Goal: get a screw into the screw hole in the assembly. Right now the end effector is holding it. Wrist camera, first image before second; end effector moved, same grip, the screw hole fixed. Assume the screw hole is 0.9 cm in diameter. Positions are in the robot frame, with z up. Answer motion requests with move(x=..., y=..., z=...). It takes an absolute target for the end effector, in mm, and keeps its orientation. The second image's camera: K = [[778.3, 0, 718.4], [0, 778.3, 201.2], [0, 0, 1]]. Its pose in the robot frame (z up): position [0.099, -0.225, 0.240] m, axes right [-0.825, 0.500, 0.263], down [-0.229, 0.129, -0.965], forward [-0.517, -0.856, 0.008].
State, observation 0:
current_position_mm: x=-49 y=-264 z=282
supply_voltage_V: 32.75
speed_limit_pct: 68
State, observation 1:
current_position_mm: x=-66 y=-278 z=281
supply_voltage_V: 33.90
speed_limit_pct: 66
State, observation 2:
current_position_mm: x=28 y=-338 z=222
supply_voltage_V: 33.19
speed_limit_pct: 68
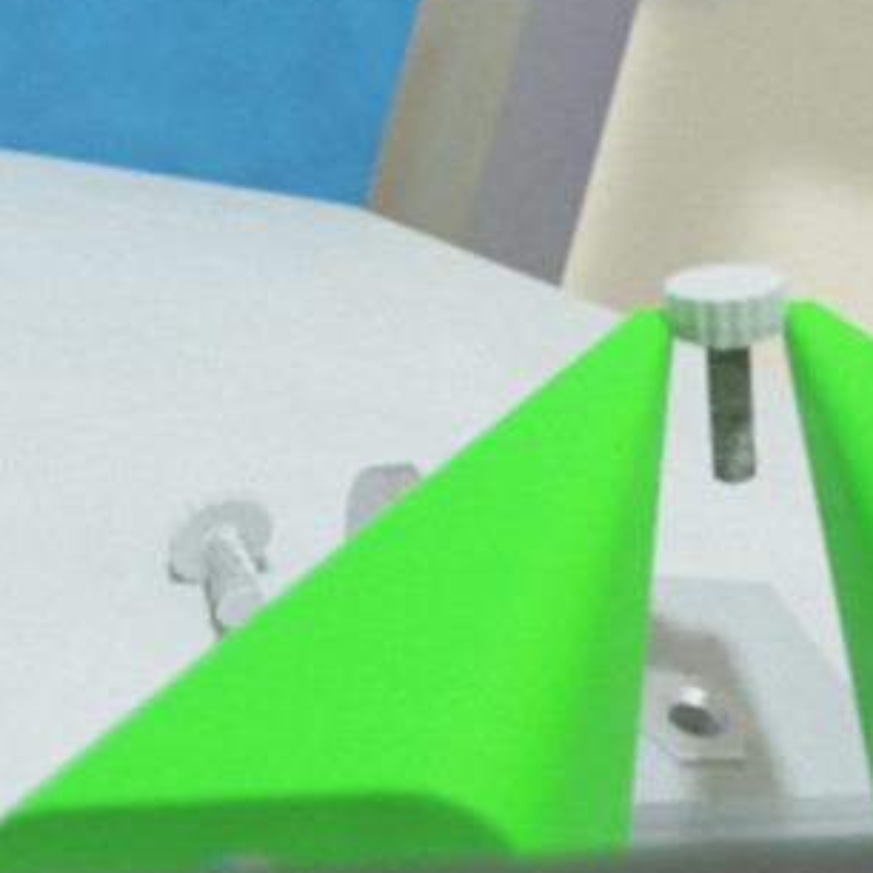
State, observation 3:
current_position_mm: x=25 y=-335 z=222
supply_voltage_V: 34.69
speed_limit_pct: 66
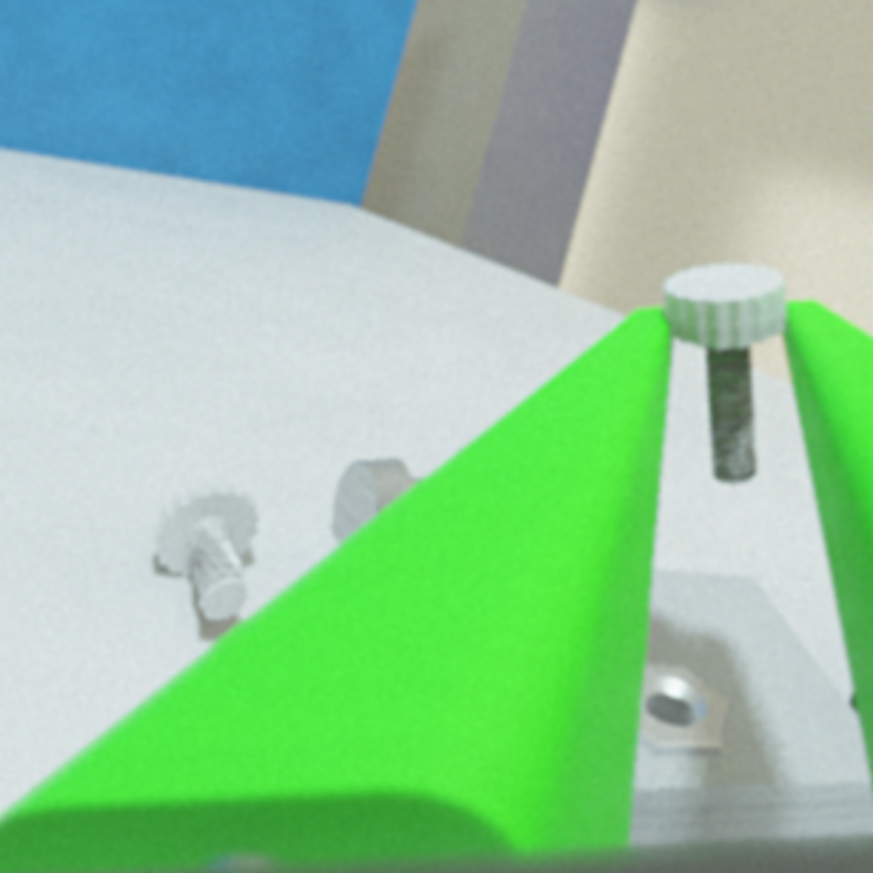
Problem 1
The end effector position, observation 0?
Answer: x=-49 y=-264 z=282

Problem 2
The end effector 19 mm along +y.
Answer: move(x=25, y=-316, z=222)

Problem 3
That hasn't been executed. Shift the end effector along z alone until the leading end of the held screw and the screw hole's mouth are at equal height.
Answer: move(x=25, y=-335, z=182)
